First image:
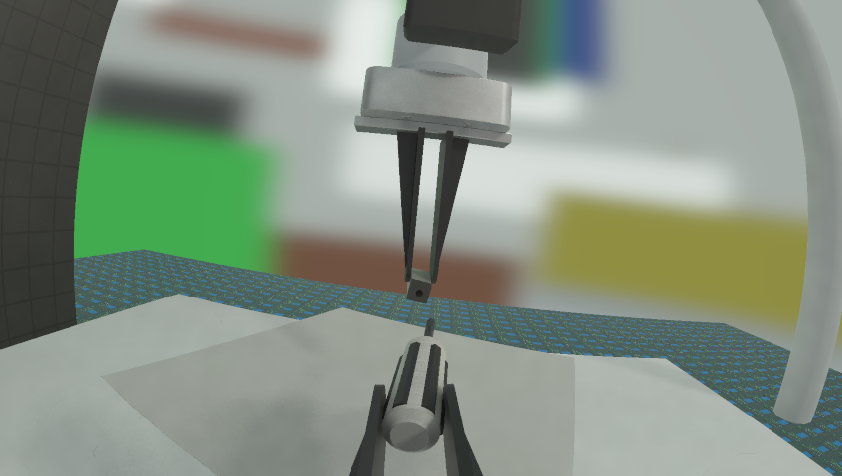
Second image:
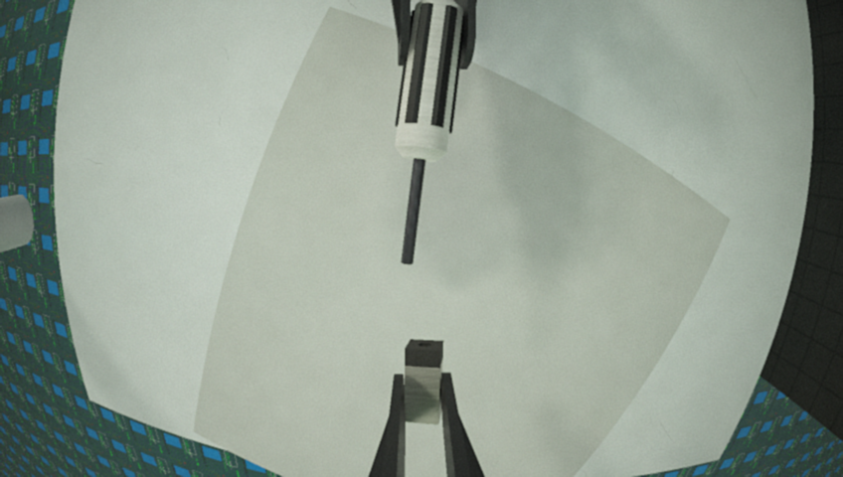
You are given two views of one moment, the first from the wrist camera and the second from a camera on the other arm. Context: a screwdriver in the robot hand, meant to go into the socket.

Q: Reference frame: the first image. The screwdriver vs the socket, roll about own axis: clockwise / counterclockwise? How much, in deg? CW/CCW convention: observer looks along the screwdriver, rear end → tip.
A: Hard to tell from this view: somewhere between 20° clockwise and 15° counterclockwise. I'd look again from closer, or from another side.
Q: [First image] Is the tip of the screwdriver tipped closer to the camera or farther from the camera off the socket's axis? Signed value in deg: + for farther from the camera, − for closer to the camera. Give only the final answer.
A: 5
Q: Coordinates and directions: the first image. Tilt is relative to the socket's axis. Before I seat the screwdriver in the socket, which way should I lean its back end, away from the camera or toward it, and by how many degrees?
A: Away from the camera, by 5 degrees.
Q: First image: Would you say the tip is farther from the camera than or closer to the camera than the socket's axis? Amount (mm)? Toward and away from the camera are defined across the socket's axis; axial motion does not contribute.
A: 5.4 mm farther
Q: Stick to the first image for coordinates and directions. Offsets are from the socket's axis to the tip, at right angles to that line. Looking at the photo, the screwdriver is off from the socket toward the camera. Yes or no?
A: No
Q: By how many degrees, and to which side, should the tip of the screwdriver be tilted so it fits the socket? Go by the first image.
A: 6° to the left
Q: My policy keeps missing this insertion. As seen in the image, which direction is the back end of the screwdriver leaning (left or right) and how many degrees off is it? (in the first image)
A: Left, 6 degrees
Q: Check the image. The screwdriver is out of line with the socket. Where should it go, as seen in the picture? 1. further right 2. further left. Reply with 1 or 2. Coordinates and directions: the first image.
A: 2
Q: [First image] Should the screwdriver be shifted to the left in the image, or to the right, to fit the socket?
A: It should be shifted to the left.
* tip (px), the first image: (430, 321)
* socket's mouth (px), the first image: (419, 293)
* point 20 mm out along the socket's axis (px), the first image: (419, 307)
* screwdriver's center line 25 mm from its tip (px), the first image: (427, 342)
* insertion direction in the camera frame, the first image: [-0.02, -0.23, 0.97]
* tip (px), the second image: (406, 263)
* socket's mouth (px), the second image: (424, 344)
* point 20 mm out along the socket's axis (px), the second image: (425, 284)
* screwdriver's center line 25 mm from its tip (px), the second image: (416, 187)
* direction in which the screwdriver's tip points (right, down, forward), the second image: [-0.12, 0.99, 0.10]
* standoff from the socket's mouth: 26.1 mm
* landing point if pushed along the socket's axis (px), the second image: (406, 340)
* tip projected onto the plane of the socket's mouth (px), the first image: (428, 301)
